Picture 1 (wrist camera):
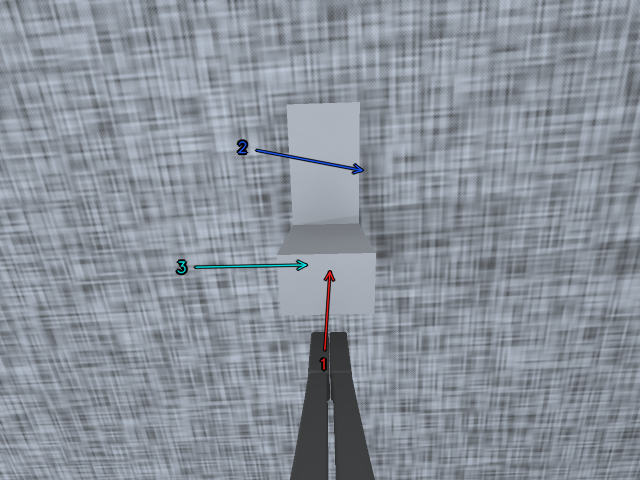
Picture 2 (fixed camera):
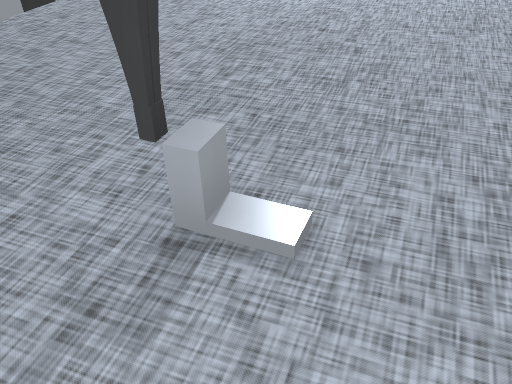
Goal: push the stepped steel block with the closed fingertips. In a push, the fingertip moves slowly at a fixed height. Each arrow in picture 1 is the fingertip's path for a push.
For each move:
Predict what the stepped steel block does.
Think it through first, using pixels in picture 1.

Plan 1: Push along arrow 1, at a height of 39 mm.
Center of mass: [325, 228]
Path: [324, 350] to [329, 271]
Looking along the push, its line passes 2 mm right of the center of mass.
That leaves almost no lever to turn it.
Answer: It slides along with almost no turn.
